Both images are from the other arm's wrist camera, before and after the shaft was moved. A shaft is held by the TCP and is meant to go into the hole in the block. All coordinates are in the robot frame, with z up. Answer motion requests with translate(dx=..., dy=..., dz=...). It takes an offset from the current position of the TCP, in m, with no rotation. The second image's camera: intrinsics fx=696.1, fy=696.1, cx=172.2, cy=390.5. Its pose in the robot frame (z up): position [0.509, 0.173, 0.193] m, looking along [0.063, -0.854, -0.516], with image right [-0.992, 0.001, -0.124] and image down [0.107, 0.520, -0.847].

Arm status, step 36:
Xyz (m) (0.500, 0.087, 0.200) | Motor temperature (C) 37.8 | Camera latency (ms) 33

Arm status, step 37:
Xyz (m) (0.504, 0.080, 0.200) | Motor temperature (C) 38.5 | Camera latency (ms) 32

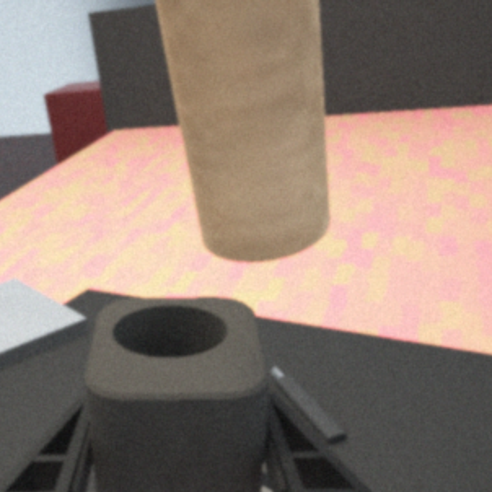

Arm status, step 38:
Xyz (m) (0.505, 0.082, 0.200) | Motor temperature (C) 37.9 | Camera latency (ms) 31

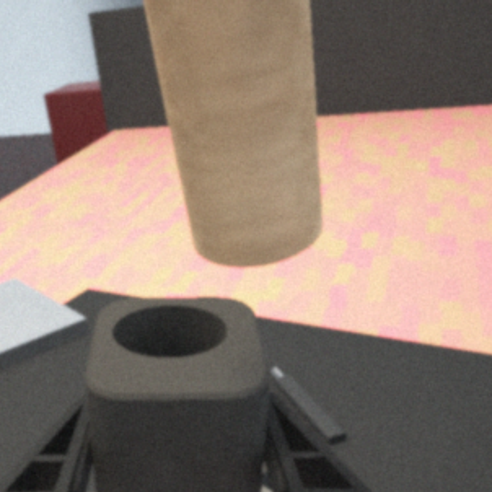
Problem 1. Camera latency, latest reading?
31 ms
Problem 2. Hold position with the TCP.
translate(dx=0.000, dy=0.000, dz=0.000)
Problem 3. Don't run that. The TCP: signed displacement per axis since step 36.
(0.005, -0.005, 0.000)
